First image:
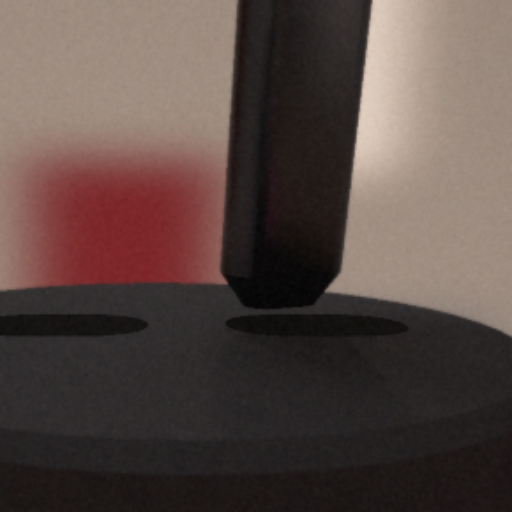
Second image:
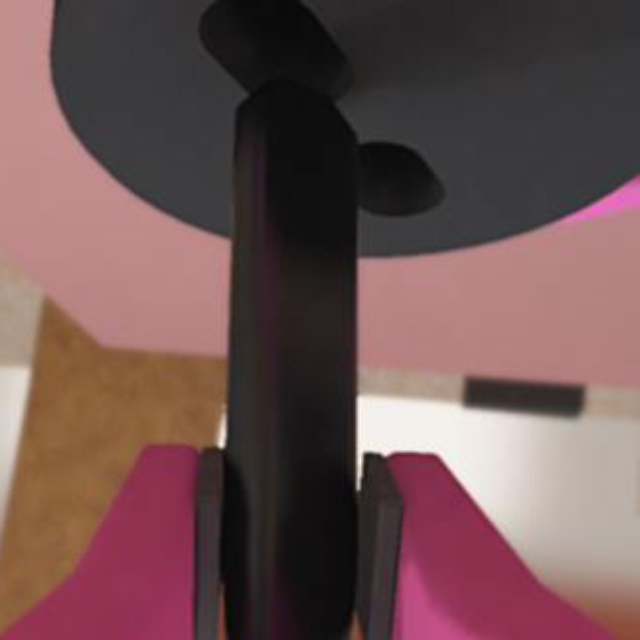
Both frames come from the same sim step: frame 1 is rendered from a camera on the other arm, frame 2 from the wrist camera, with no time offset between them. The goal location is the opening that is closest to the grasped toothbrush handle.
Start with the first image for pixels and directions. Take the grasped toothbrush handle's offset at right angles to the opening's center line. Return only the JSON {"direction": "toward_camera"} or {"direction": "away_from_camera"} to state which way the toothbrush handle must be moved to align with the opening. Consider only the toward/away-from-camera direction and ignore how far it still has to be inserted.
{"direction": "away_from_camera"}

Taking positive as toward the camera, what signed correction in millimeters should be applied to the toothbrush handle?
-1.0 mm

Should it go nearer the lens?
No

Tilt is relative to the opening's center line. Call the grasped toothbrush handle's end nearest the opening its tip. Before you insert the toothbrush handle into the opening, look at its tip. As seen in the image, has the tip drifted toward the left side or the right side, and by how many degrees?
The left side, 1.7 degrees

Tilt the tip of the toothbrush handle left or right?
Right

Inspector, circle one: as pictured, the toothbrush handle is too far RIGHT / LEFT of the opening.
Left

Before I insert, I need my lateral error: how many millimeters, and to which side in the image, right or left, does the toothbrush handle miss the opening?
4.6 mm, left

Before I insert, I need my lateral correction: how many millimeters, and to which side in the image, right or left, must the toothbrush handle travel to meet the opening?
4.6 mm, right
